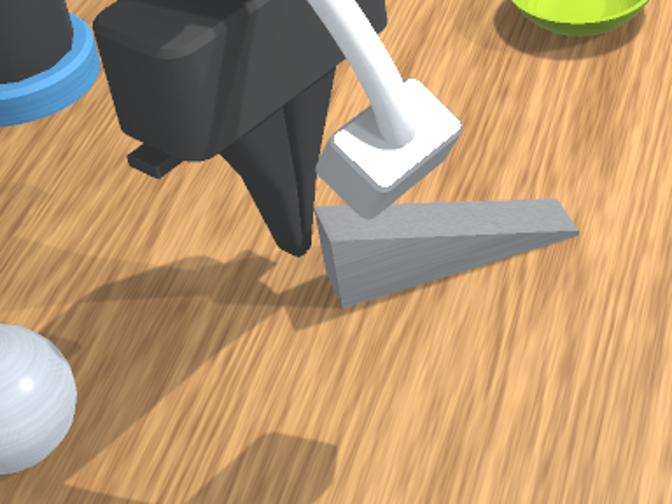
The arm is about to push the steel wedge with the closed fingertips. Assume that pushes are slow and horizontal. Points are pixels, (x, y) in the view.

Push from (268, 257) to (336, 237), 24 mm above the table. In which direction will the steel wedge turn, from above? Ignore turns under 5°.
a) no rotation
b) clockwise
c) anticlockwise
a
